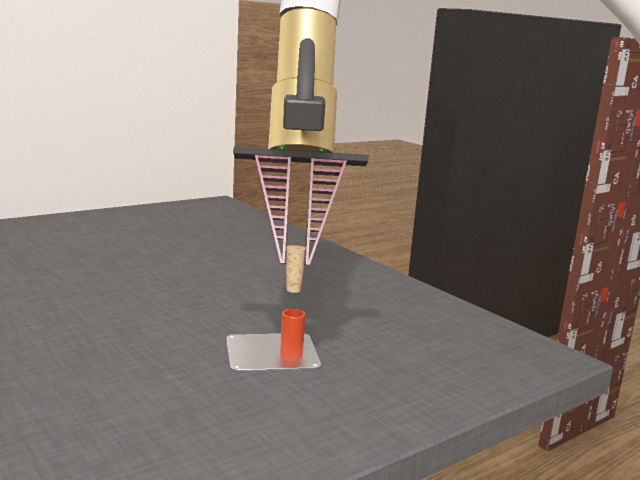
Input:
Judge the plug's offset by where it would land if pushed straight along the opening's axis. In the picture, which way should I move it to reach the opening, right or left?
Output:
right
